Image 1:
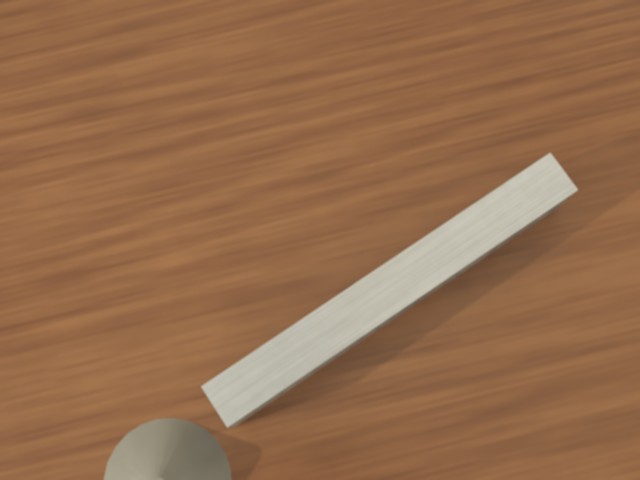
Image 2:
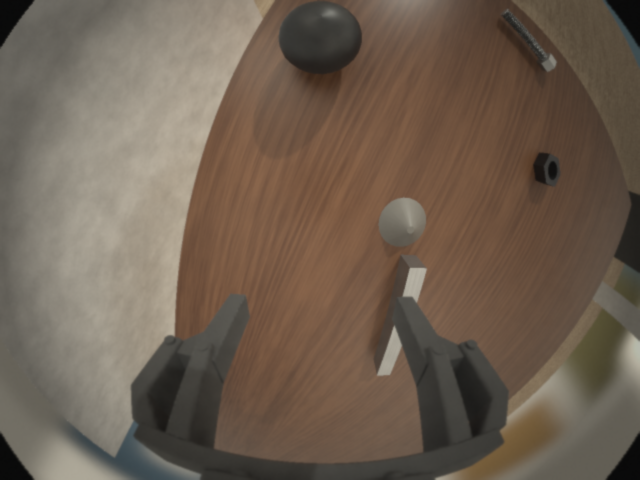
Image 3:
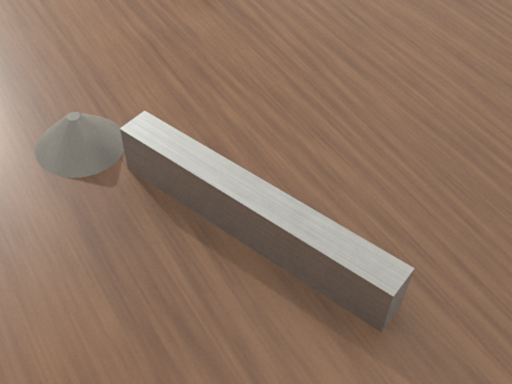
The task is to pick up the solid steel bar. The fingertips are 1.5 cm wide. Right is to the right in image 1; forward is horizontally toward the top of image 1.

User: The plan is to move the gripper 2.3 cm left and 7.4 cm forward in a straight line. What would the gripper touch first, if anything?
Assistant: Nothing
